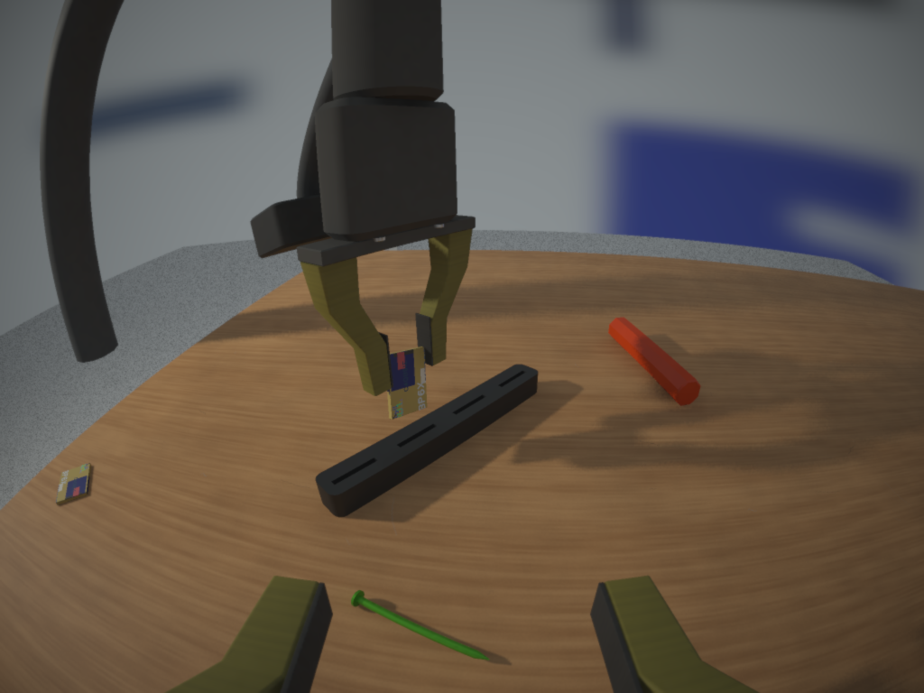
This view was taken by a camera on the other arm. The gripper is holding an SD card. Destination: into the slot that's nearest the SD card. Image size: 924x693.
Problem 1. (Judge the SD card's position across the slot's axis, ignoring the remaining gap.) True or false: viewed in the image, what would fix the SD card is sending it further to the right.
True

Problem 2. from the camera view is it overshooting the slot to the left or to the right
to the left

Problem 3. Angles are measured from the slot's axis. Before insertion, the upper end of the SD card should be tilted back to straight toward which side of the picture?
Left

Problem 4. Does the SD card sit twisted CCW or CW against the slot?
It sits twisted 3.5° CCW.

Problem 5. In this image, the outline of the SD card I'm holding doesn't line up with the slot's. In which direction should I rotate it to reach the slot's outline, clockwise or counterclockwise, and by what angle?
Clockwise, 3.5°.

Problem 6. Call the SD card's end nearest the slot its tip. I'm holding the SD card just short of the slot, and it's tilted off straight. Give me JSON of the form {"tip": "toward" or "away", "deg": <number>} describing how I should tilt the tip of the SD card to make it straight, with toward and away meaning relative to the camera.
{"tip": "away", "deg": 14.8}

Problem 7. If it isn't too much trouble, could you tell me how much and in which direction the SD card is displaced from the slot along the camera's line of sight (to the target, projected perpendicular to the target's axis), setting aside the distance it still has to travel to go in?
3.5 mm away from the camera
